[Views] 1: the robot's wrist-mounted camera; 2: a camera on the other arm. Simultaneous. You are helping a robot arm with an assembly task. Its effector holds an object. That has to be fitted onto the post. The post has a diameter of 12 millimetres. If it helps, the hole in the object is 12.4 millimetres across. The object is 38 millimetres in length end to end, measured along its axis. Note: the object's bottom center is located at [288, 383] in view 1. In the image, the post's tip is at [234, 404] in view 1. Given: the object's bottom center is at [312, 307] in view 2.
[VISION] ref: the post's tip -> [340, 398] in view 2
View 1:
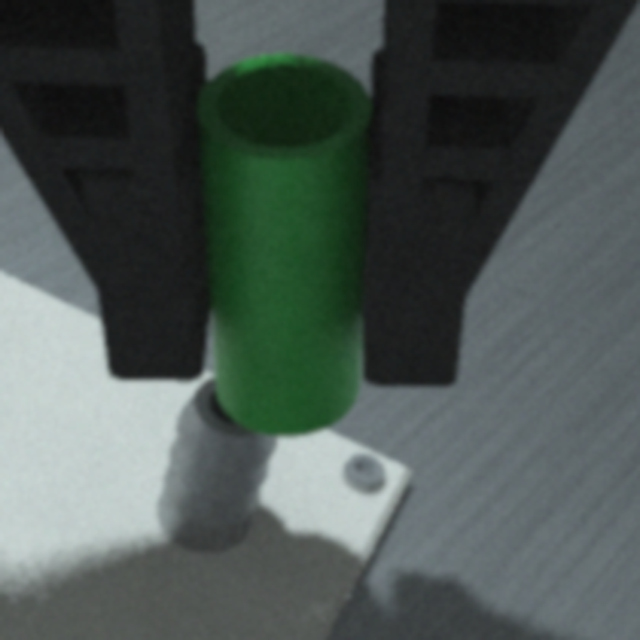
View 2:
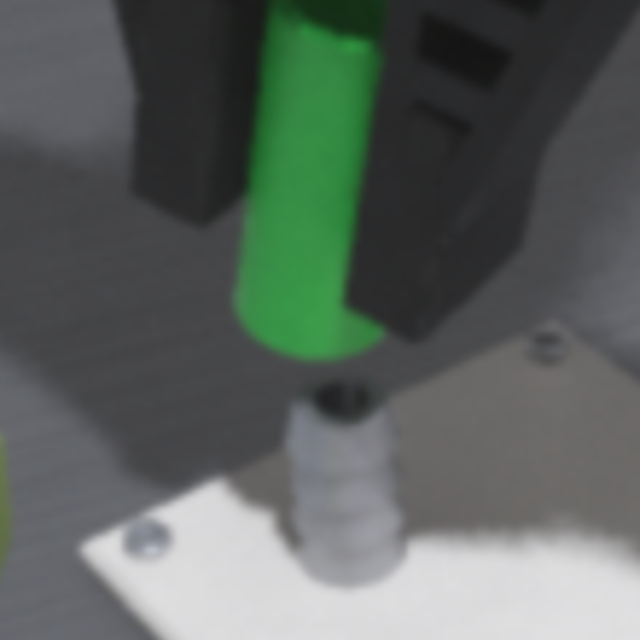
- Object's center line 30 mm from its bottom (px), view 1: [285, 172]
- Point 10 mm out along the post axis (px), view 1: [250, 346]
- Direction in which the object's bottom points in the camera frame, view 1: [-0.04, 0.69, 0.72]
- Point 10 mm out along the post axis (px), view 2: [334, 319]
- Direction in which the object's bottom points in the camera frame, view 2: [-0.19, 0.76, 0.62]
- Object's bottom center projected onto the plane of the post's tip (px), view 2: [318, 370]
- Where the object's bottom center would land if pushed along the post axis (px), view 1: [274, 430]
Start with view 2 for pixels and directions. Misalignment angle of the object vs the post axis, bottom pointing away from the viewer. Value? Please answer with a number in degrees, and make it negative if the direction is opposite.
+7
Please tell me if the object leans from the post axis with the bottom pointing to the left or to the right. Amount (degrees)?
Left, 10°
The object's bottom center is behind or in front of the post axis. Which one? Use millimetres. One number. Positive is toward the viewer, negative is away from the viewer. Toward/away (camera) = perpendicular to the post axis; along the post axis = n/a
-5
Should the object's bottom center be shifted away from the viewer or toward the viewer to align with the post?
Toward
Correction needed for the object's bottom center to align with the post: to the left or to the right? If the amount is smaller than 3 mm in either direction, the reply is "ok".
ok
